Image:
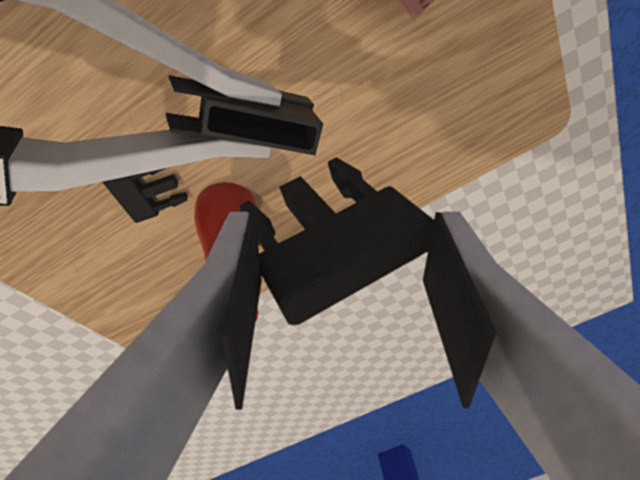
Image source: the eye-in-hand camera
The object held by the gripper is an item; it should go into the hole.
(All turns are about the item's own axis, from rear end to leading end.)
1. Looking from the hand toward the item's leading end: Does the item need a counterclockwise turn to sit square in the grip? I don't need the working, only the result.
No
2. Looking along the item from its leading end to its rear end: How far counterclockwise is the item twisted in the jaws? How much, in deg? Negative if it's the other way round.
-16
